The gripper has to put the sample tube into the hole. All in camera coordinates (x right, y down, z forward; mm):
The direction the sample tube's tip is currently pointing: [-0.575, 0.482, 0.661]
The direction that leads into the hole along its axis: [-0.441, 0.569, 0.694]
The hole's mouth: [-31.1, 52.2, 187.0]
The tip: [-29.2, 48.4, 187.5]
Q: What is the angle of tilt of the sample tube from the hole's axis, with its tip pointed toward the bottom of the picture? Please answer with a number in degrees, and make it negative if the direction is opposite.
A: -3
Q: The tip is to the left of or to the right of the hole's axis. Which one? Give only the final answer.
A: right
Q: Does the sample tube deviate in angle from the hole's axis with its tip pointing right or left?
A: left
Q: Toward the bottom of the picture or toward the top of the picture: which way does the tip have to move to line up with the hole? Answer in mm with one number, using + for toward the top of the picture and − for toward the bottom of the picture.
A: -3.3
